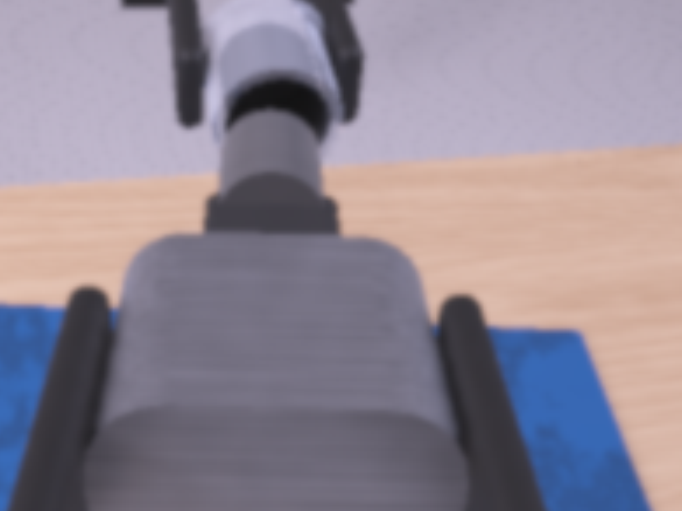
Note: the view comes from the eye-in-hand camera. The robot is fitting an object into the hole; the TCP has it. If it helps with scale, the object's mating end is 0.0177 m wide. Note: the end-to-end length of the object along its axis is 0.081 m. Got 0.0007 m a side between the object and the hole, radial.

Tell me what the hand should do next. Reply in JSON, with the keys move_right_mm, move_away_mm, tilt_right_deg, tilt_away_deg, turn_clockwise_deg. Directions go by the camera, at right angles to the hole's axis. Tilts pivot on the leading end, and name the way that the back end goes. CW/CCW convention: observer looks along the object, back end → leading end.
{"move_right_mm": 2.6, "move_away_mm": 1.6, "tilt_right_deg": 5, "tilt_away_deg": 12, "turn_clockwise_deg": 0}
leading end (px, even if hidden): [270, 154]
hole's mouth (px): [278, 123]
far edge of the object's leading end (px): [278, 196]
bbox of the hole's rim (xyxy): [227, 80, 328, 163]
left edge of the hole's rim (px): [228, 133]
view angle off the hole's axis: 37°
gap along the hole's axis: 10.8 mm
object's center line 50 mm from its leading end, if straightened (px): [314, 375]
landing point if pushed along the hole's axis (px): [263, 119]
